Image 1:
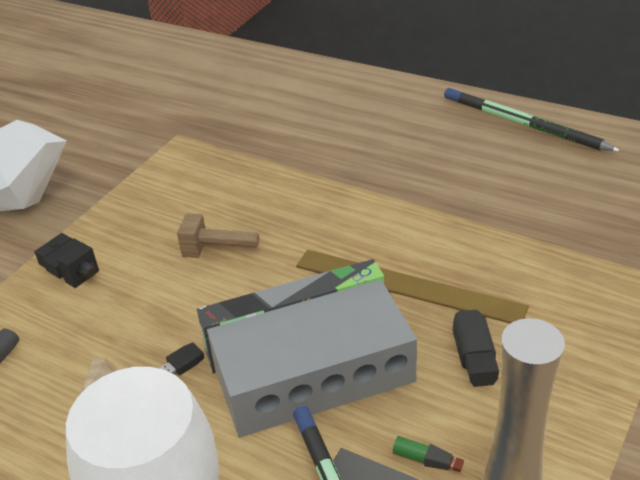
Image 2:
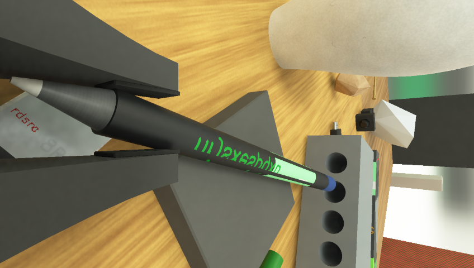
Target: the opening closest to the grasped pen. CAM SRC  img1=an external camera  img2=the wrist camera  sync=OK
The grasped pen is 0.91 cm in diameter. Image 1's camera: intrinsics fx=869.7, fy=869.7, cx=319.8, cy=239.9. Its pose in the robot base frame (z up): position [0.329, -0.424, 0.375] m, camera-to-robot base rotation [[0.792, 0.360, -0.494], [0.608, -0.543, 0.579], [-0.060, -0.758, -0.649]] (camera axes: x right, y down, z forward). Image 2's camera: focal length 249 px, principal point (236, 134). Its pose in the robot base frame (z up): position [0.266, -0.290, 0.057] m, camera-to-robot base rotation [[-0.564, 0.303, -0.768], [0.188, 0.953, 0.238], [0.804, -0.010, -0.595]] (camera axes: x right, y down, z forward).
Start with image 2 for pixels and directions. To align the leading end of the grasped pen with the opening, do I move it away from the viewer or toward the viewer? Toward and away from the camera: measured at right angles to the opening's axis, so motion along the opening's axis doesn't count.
toward

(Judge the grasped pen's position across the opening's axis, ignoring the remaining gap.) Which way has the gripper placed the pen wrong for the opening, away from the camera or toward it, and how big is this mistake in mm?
Away from the camera, 1.5 mm.

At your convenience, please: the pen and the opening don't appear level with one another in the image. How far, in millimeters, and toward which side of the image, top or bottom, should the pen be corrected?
Toward the bottom, 3.3 mm
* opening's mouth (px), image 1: (300, 393)
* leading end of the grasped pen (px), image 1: (300, 410)
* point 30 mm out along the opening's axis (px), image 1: (318, 436)
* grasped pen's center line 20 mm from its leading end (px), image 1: (313, 439)
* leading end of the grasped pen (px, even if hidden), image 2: (328, 183)
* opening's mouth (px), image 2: (334, 191)
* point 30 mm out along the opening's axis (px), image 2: (318, 186)
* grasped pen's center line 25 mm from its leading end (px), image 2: (314, 179)
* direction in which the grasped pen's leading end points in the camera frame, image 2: [0.58, 0.25, 0.78]
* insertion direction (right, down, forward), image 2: [0.57, 0.27, 0.77]
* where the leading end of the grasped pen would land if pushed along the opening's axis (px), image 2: (333, 185)
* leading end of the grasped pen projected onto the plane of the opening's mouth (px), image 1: (294, 396)
